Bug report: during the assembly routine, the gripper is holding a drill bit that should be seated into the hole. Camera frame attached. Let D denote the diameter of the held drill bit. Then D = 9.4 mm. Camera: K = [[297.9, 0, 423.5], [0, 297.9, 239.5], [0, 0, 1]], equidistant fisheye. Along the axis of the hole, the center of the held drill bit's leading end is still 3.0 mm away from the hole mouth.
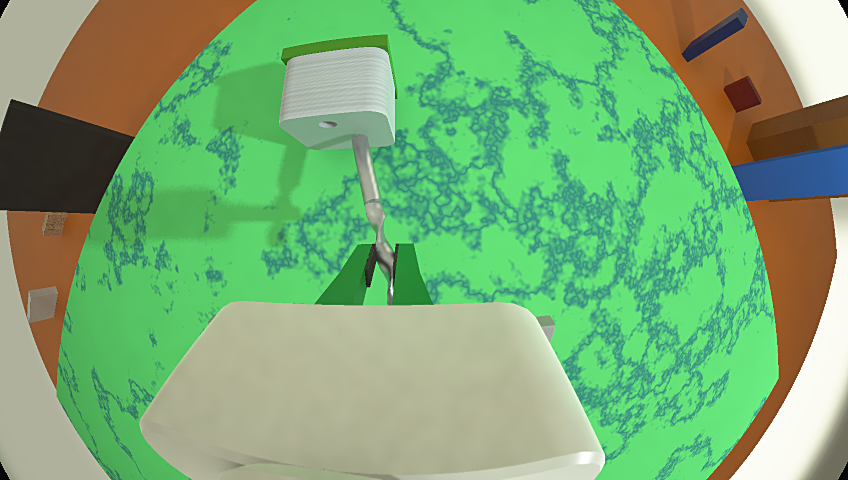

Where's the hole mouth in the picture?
(328, 124)
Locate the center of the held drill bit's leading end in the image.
(359, 138)
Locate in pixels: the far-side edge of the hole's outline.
(328, 127)
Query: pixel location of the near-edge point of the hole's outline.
(327, 121)
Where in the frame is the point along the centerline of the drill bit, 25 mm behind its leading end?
(367, 175)
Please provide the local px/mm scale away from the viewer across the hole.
0.7
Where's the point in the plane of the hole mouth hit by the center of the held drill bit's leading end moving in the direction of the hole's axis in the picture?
(359, 133)
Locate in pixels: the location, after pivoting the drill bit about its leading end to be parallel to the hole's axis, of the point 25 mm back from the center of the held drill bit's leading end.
(358, 181)
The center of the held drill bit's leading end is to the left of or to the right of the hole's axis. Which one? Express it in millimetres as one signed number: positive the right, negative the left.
+17
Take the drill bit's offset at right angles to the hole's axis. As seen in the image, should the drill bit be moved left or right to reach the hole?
Left
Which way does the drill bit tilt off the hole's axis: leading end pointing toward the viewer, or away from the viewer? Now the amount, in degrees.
20 degrees away
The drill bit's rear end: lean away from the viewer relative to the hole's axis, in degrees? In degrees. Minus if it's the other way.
-20
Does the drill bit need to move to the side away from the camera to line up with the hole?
No
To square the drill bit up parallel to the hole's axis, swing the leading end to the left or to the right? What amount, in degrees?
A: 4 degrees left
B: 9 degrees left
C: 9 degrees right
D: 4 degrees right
C
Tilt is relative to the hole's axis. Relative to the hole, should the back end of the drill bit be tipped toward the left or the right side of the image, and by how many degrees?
Toward the left side, 9 degrees
